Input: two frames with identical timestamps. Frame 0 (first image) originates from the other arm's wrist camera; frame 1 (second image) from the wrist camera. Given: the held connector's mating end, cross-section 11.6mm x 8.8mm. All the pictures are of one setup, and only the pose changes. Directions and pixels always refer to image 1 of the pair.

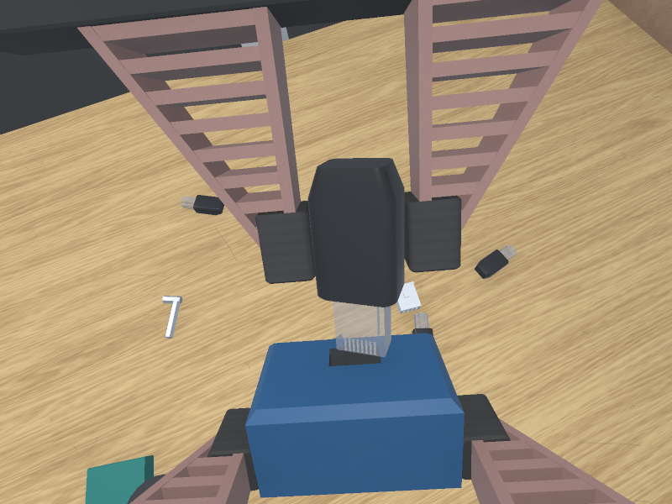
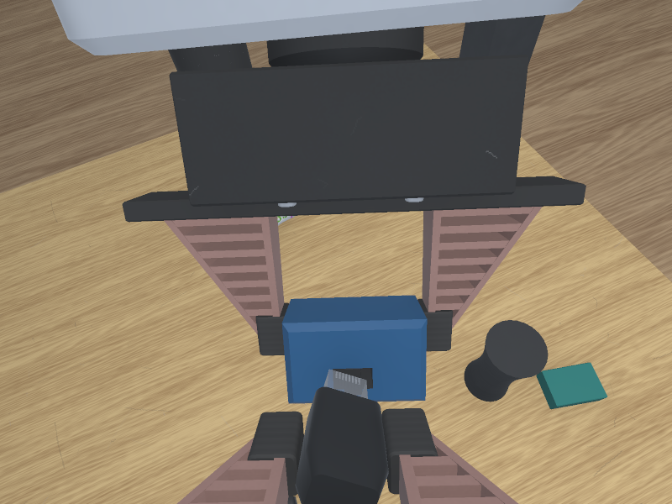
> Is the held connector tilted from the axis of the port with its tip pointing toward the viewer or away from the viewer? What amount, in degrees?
3 degrees away
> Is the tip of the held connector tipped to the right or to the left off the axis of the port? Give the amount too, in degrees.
1 degree left
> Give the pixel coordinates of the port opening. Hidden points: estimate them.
(354, 355)
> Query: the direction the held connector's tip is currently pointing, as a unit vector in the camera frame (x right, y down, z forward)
[0.07, 0.92, 0.40]

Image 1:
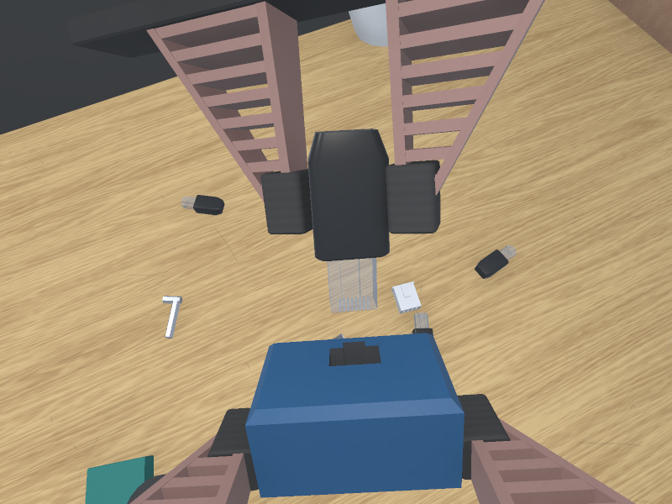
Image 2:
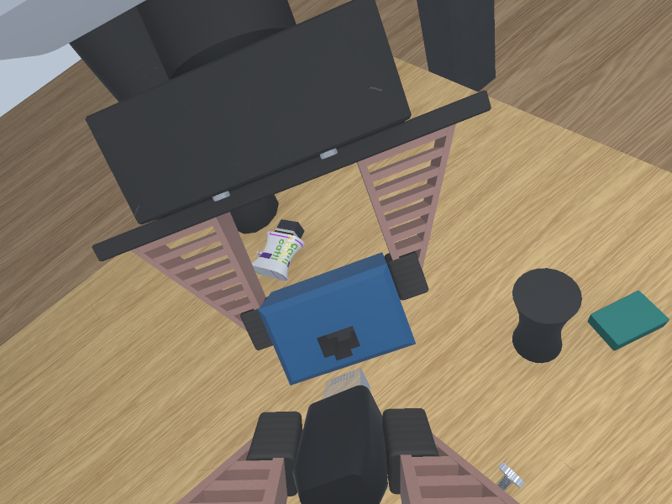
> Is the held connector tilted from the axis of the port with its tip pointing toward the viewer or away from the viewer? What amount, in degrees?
1 degree toward
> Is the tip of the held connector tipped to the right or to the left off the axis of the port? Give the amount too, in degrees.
2 degrees left
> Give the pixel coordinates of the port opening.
(354, 355)
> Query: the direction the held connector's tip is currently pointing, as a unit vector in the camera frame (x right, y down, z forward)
[0.05, 0.94, 0.33]
